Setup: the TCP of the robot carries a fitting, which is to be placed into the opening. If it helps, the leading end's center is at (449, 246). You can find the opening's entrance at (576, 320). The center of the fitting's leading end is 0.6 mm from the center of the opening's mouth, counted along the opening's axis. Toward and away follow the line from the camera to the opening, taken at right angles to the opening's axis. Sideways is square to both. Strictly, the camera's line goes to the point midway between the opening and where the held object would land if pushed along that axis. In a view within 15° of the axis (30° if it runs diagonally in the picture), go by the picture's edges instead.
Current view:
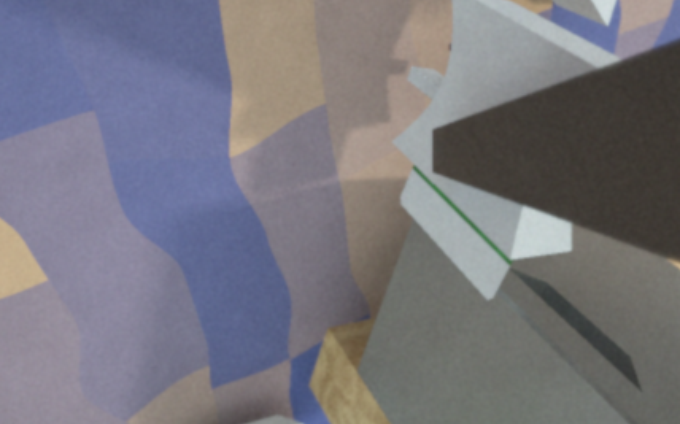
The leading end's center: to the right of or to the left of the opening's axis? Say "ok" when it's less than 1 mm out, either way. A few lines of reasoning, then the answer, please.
Leading end at (449, 246), opening at (576, 320)
Gap along the axis ≈ 0.6 mm
Pushed straight in, it lands at (448, 250)
Its miss has a component of 146.1 px to the left
Scale that way ≈ 6.88 px/mm
Offset = 146.1 / 6.88 = 21.2 mm
Answer: left

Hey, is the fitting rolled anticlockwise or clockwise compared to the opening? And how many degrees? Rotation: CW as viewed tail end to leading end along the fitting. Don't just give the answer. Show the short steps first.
Across its leading end, its midline runs from (411, 205) to (494, 295)
Matched to the opening, that would run from (411, 205) to (494, 295)
So it's rolled about 0°
Answer: 0°

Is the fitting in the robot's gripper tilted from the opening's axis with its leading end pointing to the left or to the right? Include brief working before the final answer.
Leading end at (449, 246)
30 mm back along its center line: (531, 73)
If it were straight, that would be at (521, 69)
The difference has a component of 10.9 px to the right
At about 7.37 px/mm, that's 10.9 / 7.37 = 1.5 mm
Its tail end leans asin(1.5 / 30) = 3° that way, so its leading end points to the left
Answer: left

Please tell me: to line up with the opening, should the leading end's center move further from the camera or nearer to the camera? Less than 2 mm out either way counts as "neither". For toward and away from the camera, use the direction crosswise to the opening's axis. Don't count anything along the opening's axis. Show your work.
Leading end at (449, 246), opening at (576, 320)
Gap along the axis ≈ 0.6 mm
Pushed straight in, it lands at (448, 250)
Its miss has a component of 4.1 px further from the camera
Scale that way ≈ 3.33 px/mm
Offset = 4.1 / 3.33 = 1.2 mm
Answer: neither

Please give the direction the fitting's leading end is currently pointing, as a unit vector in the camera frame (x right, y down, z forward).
[-0.33, 0.85, 0.41]

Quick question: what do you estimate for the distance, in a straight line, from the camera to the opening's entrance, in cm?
9.3 cm
